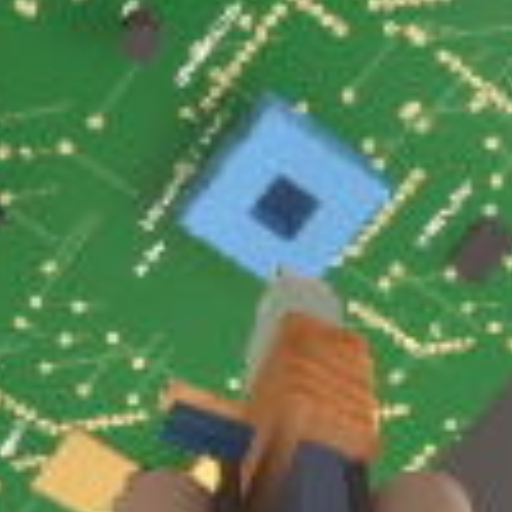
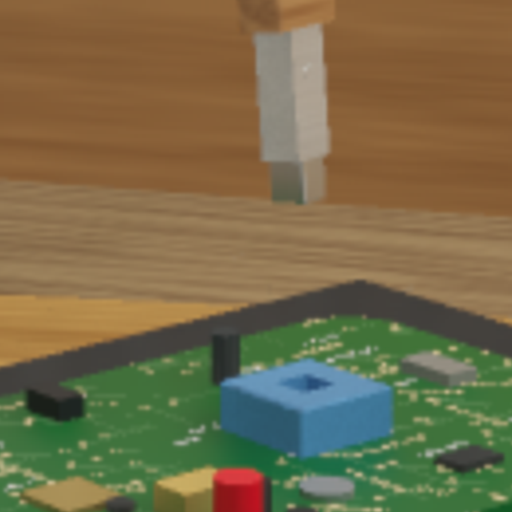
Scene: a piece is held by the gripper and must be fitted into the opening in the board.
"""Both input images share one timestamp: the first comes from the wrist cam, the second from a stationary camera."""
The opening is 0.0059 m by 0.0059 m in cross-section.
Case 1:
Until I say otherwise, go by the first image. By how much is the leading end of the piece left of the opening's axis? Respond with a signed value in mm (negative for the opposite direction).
0.8

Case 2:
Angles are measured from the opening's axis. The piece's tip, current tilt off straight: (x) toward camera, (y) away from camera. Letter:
y

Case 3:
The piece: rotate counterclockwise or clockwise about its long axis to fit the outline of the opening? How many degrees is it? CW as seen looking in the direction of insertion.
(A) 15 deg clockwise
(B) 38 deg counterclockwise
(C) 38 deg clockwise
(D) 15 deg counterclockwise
A

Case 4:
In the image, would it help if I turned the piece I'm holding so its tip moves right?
No

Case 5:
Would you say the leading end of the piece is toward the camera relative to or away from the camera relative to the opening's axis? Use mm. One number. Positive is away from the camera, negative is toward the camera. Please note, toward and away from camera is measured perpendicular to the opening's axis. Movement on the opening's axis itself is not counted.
-0.8
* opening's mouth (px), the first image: (284, 208)
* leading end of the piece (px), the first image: (293, 299)
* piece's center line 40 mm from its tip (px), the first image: (293, 497)
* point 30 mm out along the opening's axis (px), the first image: (306, 322)
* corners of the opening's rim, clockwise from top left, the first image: (279, 172), (322, 202), (289, 243), (246, 214)
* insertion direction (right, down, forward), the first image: [-0.07, -0.55, 0.84]
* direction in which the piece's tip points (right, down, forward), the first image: [0.00, -0.48, 0.88]
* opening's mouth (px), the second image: (305, 383)
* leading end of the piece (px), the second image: (298, 200)
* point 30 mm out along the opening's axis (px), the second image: (304, 175)
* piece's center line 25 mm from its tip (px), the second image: (287, 21)
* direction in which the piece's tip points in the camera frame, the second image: [0.09, 0.99, 0.11]
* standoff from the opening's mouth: 26.3 mm
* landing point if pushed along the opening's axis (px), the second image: (299, 381)
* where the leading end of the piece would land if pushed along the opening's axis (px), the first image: (275, 203)

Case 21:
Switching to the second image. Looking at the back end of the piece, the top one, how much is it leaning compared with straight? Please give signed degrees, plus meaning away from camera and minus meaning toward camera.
+5°

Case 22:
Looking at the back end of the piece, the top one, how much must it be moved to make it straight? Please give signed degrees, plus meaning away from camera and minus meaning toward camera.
-5°
